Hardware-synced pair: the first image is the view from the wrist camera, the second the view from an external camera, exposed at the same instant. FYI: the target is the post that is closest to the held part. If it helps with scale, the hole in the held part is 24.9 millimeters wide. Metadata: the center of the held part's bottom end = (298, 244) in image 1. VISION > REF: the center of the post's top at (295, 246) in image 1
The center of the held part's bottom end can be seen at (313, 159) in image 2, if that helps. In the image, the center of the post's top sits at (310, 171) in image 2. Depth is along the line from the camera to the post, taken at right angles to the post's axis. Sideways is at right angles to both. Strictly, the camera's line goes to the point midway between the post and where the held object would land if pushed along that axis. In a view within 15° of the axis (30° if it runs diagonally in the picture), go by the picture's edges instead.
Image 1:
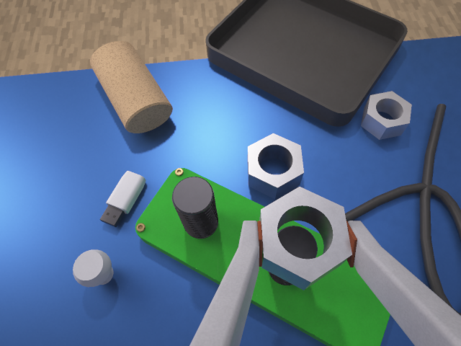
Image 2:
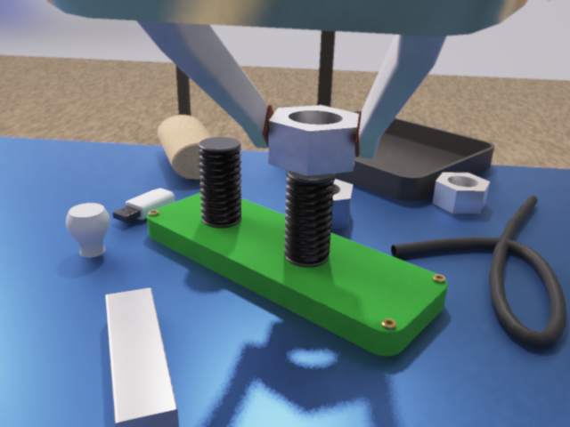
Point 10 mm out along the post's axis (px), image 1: (298, 241)
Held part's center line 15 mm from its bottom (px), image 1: (303, 235)
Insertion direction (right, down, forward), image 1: [0.01, 0.46, 0.89]
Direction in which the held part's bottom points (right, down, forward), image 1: [0.01, 0.46, 0.89]
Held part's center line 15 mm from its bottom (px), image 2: (314, 128)
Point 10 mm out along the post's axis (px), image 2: (312, 151)
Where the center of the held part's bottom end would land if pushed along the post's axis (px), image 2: (312, 172)
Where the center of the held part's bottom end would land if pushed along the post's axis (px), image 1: (297, 247)
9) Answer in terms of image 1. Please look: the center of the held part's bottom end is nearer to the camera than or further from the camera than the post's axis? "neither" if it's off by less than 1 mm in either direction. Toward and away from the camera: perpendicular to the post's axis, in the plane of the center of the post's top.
neither
